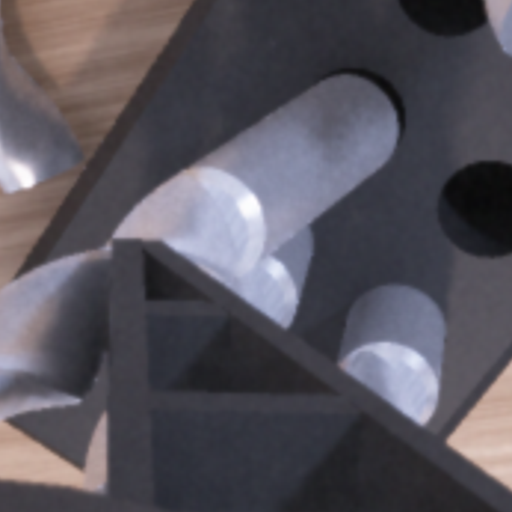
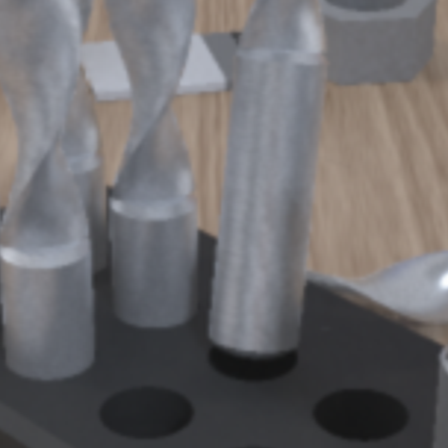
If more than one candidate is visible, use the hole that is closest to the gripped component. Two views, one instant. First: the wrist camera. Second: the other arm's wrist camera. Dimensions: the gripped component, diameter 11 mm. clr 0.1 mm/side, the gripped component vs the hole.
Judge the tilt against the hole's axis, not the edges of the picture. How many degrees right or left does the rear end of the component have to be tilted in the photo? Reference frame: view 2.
4.7° left.

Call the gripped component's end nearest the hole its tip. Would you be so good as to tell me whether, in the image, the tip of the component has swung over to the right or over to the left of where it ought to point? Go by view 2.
It has swung 4.7° over to the left.

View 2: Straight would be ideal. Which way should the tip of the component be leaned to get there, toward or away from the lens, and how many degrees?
Away from the lens, 15.8°

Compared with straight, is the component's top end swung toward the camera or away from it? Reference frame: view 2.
The top end is swung away from the camera.
